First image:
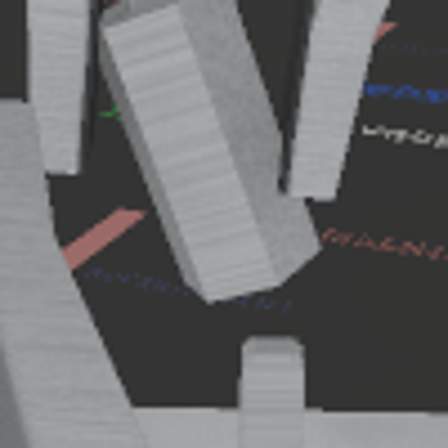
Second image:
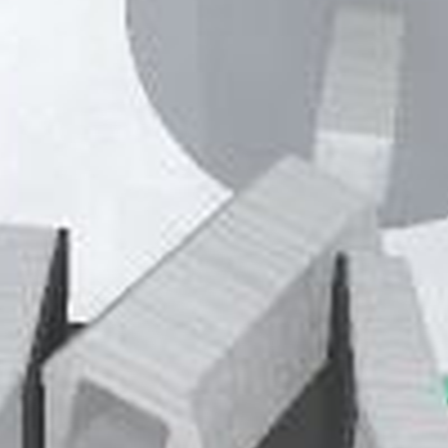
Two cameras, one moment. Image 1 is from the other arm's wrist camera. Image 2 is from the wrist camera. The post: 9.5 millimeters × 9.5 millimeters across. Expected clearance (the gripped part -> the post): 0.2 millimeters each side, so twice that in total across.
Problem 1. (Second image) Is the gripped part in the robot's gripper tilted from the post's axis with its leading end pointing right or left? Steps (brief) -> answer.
Leading end at [309, 240]
30 mm back along its center line: [184, 368]
If it were straight, that would be at [284, 393]
The difference has a component of 103.2 px left
At about 10.08 px/mm, that's 103.2 / 10.08 = 10.2 mm
Its rear end leans asin(10.2 / 30) = 20° that way, so its leading end points right
=> Right
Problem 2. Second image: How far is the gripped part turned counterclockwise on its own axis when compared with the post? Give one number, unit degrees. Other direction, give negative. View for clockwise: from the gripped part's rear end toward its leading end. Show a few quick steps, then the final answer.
Across its leading end, its midline runs from [234, 201] to [386, 279]
Matched to the post, that would run from [231, 214] to [389, 267]
So it's rolled about 10° clockwise
=> -10
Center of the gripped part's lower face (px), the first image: [252, 267]
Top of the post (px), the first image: [273, 346]
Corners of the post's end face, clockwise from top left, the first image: [247, 335], [296, 335], [300, 357], [248, 357]
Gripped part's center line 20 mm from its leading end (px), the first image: [208, 148]
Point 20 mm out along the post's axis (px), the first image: [276, 226]
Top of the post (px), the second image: [349, 175]
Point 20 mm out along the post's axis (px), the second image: [338, 259]
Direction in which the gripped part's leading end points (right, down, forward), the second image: [0.42, -0.52, 0.75]
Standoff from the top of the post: 13.9 mm
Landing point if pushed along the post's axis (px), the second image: [318, 183]
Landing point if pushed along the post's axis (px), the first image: [250, 350]
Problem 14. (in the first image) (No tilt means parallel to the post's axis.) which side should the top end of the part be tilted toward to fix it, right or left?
right
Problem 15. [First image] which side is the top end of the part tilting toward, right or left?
left
